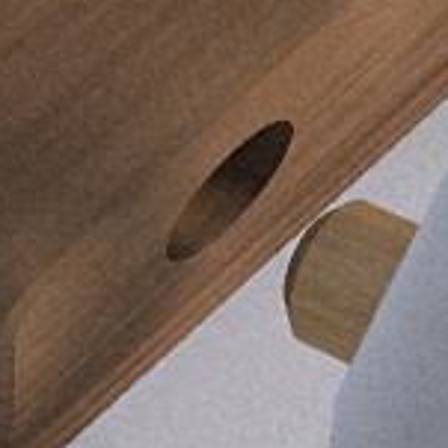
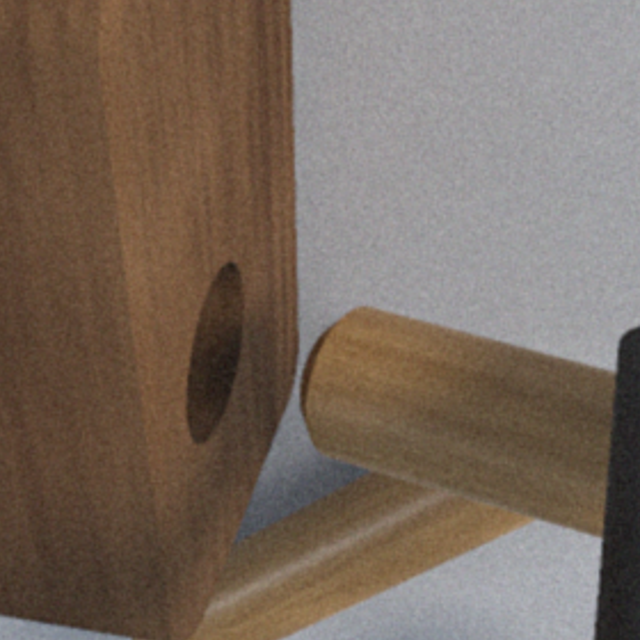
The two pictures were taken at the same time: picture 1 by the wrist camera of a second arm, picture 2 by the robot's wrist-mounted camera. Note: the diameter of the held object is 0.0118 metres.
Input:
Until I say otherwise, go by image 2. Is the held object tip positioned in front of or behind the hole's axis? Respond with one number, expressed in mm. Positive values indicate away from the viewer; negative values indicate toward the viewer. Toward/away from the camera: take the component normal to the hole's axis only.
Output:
0
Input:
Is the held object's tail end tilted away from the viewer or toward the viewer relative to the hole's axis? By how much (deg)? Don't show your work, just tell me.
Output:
toward, 18 degrees
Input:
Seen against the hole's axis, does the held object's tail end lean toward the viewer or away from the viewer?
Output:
toward
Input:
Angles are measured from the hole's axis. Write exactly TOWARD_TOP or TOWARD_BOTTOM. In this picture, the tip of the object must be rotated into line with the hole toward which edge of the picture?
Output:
TOWARD_BOTTOM
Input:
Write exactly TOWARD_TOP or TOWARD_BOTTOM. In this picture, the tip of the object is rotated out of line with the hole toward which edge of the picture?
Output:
TOWARD_TOP
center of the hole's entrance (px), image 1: [230, 190]
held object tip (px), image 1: [314, 262]
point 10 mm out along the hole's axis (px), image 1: [327, 275]
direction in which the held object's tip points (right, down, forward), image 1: [-0.77, -0.33, 0.55]
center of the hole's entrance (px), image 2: [216, 353]
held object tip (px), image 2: [329, 375]
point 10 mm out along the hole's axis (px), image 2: [347, 376]
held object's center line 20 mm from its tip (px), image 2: [569, 443]
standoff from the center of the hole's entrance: 9 mm
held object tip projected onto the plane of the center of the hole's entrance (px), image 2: [215, 355]
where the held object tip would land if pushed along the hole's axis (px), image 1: [230, 189]
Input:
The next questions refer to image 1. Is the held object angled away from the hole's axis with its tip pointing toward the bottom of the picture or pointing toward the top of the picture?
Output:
down
